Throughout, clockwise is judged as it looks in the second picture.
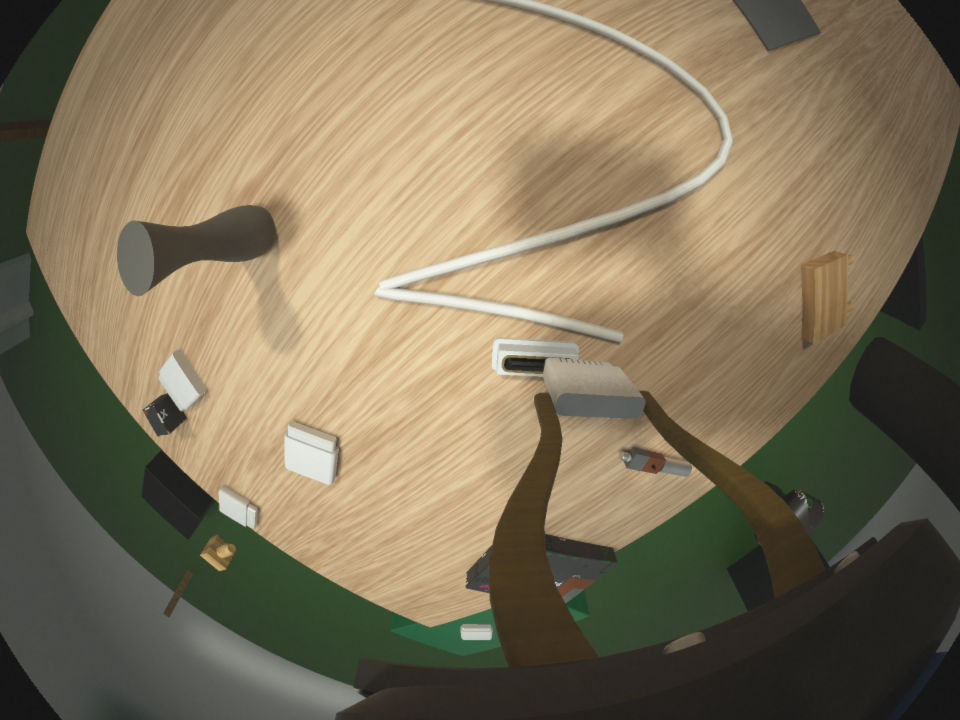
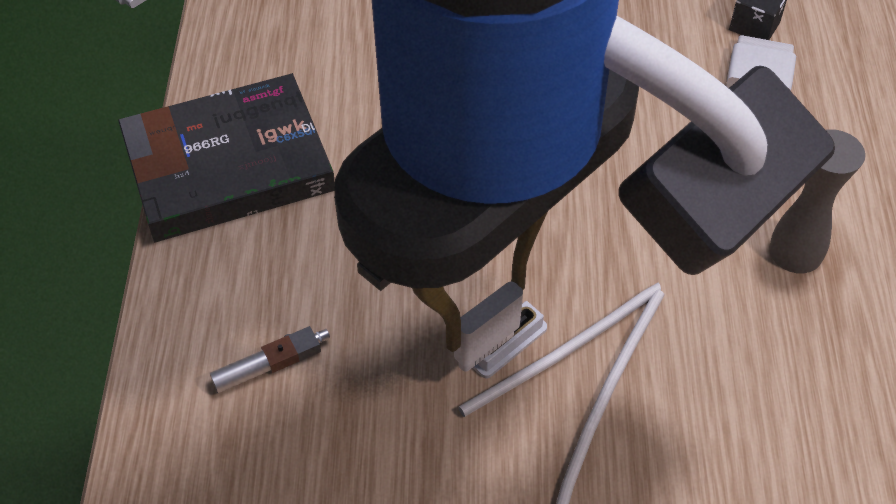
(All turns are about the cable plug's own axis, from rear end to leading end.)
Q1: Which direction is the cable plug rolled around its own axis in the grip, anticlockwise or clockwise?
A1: clockwise
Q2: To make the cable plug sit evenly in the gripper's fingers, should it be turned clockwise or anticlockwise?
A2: anticlockwise
